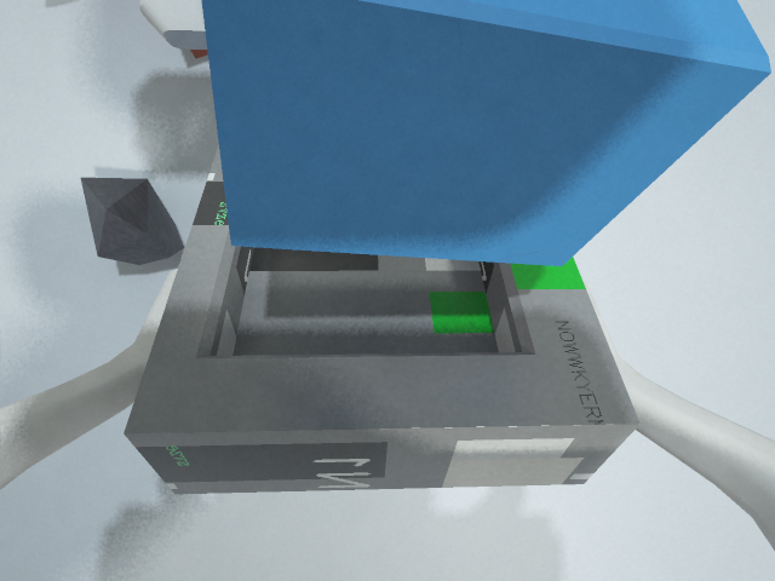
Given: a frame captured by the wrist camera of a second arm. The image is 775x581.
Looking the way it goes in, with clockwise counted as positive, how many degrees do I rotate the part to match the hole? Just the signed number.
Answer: +3

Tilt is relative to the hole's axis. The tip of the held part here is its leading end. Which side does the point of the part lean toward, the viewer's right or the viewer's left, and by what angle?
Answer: The viewer's left, 11°

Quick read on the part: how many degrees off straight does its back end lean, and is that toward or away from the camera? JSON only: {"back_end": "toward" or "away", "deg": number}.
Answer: {"back_end": "toward", "deg": 14}

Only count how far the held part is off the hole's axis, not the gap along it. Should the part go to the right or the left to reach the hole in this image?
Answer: The left

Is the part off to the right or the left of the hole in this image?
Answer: The right

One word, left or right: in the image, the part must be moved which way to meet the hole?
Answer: left

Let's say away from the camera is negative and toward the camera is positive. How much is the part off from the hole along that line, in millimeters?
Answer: -1.3 mm
